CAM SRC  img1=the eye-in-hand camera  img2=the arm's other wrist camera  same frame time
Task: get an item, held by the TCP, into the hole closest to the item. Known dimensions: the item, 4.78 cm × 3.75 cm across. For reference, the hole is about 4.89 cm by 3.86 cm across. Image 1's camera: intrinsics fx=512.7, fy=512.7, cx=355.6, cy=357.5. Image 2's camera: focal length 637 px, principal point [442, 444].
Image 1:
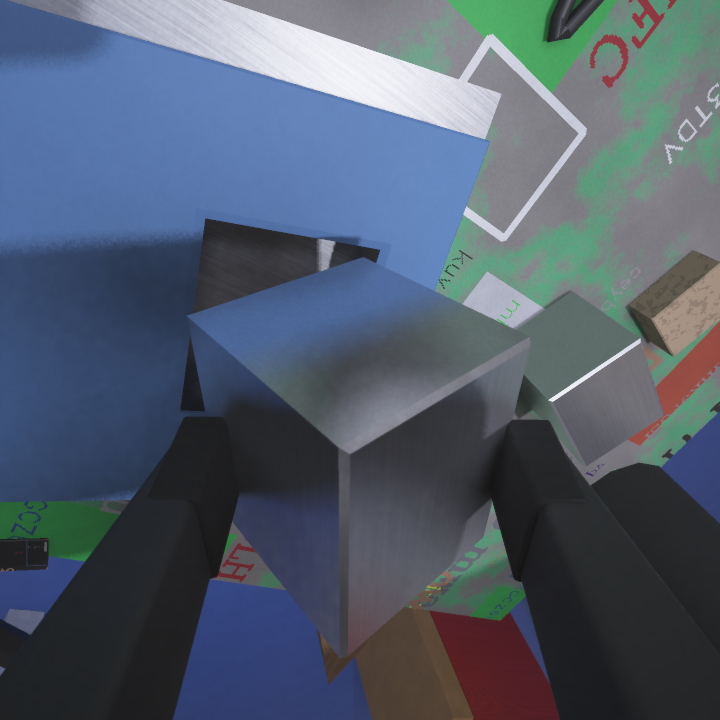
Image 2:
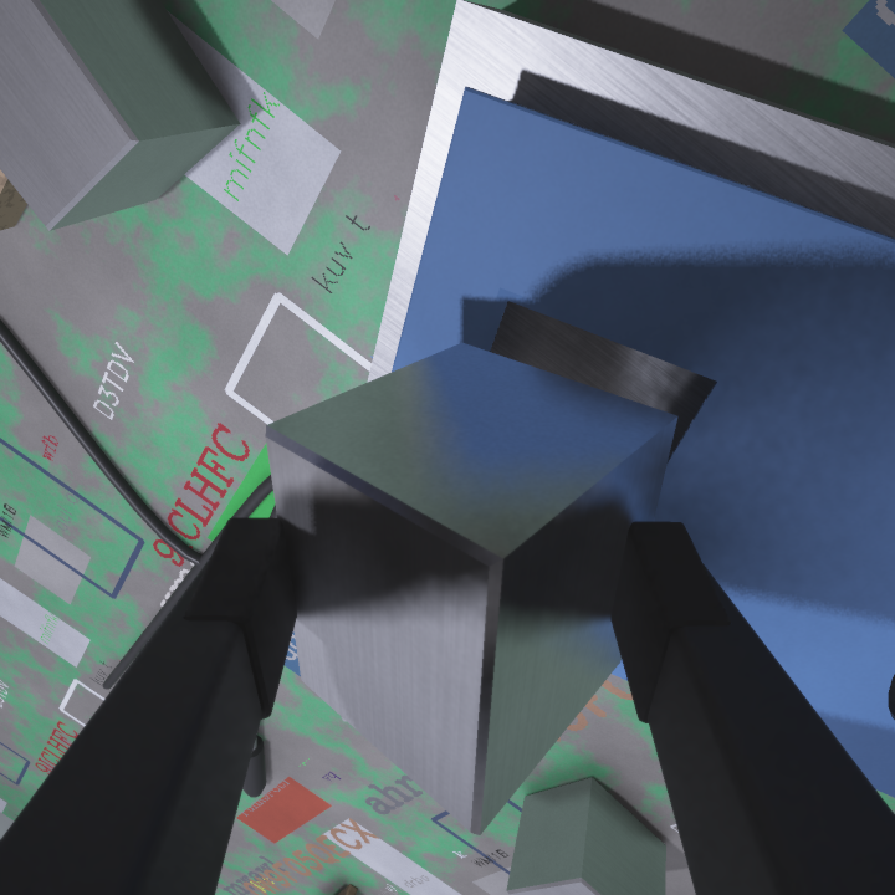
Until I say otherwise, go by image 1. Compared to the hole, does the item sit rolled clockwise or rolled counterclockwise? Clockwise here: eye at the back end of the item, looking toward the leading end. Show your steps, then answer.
Across its leading end, its midline runs from [210, 423] to [355, 356]
Matched to the hole, that would run from [210, 402] to [352, 374]
So it's rolled about 16° counterclockwise
=> counterclockwise
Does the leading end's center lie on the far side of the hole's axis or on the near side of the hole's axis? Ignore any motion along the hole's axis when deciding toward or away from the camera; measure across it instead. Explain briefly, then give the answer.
Image 1: leading end at [289, 386], hole at [277, 335]
Image 2: leading end at [545, 502], hole at [558, 451]
Let g be the gap along the axis, d the offset away from image 1's camera, and s the offset to the right in image 1
s ≈ -0.6 mm
In image 1 it looks 10.8 mm out along the axis: 0.51 g + 0.86 d = 10.8
In image 2 it looks 8.9 mm out along the axis: 0.53 g - 0.81 d + 0.24 s = 8.9
Solving: g = 19.0 mm, d = 1.3 mm
=> far side
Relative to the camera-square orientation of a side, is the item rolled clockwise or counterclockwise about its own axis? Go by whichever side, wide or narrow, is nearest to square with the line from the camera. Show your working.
Across its leading end, its midline runs from [210, 423] to [355, 356]
Square to the camera, that would run from [232, 454] to [344, 321]
So it's rolled about 35° clockwise
=> clockwise
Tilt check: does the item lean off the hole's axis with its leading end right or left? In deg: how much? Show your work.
Leading end at [289, 386]
30 mm back along its center line: [389, 469]
If it were straight, that would be at [321, 494]
The difference has a component of 74.6 px right
At about 6.06 px/mm, that's 74.6 / 6.06 = 12.3 mm
Its back end leans asin(12.3 / 30) = 24° that way, so its leading end points left
=> left, 24 deg
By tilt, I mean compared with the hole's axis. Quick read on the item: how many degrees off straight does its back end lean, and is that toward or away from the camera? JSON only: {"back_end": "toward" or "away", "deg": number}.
{"back_end": "away", "deg": 6}
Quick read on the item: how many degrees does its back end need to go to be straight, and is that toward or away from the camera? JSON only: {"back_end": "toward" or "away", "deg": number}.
{"back_end": "toward", "deg": 6}
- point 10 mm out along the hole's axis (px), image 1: [283, 358]
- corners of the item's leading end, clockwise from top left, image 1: [190, 316], [356, 261], [353, 432], [226, 504]
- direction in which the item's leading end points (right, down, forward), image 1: [-0.65, -0.44, 0.62]
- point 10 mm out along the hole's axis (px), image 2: [550, 479]
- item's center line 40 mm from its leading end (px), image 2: [372, 637]
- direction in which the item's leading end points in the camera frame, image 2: [0.66, -0.38, 0.65]
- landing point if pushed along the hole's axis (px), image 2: [561, 445]
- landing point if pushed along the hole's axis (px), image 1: [276, 340]
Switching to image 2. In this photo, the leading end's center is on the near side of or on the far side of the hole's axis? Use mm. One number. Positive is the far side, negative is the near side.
-1.3
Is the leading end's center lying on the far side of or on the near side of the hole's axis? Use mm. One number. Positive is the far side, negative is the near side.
-1.3
